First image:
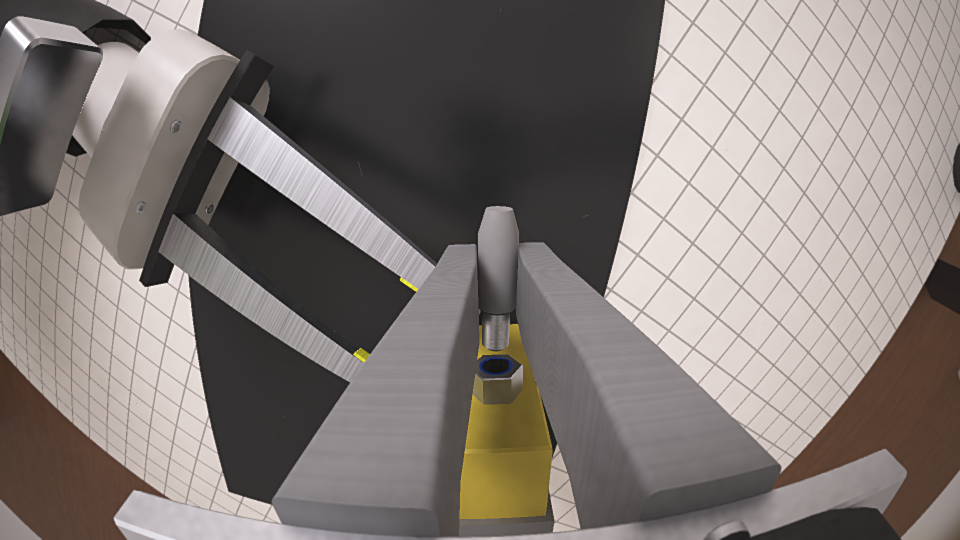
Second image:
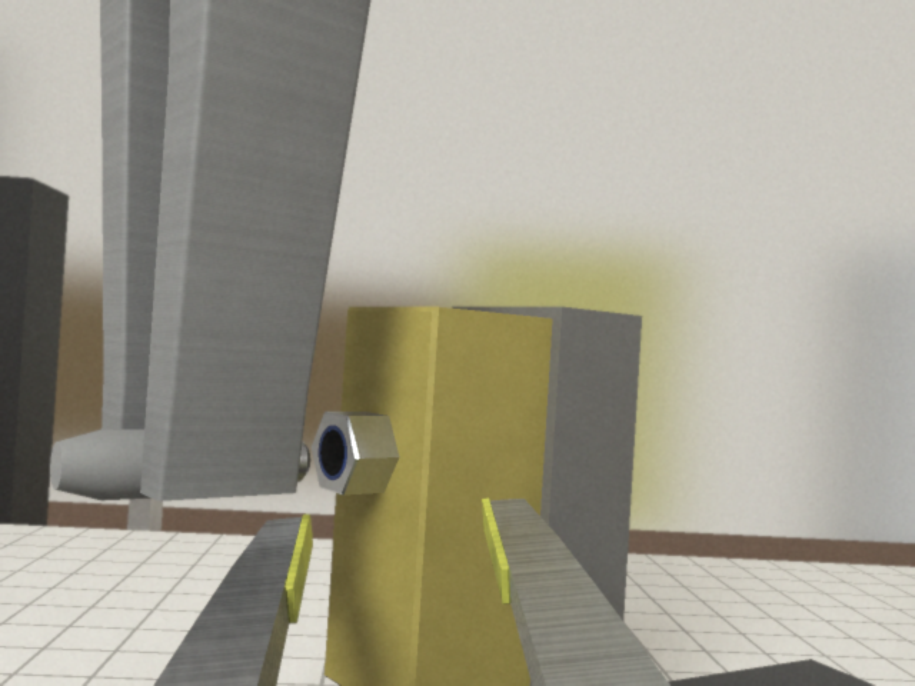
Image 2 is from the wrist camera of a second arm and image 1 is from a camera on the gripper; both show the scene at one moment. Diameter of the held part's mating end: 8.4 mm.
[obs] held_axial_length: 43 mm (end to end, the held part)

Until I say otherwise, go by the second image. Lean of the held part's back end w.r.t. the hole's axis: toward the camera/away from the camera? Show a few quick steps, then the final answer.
Leading end at (303, 459)
30 mm back along its center line: (140, 463)
If it were straight, that would be at (143, 465)
The difference has a component of 2.7 px away from the camera
At about 2.16 px/mm, that's 2.7 / 2.16 = 1.2 mm
Its back end leans asin(1.2 / 30) = 2° that way, so its leading end points toward the camera
Answer: Away
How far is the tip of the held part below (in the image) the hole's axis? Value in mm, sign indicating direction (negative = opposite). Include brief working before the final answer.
Leading end at (303, 459), hole at (332, 452)
Gap along the axis ≈ 6.3 mm
Pushed straight in, it lands at (332, 459)
Its miss has a component of 6.4 px down in the image
Scale that way ≈ 5.26 px/mm
Offset = 6.4 / 5.26 = 1.2 mm
Answer: 1.2
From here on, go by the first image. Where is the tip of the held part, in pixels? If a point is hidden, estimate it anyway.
(495, 346)
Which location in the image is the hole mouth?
(495, 365)
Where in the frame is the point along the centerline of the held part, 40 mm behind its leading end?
(499, 220)
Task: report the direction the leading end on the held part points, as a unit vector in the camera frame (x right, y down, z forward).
[-0.01, 0.94, 0.33]
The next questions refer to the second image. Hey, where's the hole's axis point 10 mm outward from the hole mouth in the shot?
(285, 453)
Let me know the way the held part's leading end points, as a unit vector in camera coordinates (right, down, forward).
[0.80, 0.06, 0.60]
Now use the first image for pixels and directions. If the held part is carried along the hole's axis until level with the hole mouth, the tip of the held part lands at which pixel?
(495, 363)
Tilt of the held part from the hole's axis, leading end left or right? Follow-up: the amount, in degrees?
Left, 2°
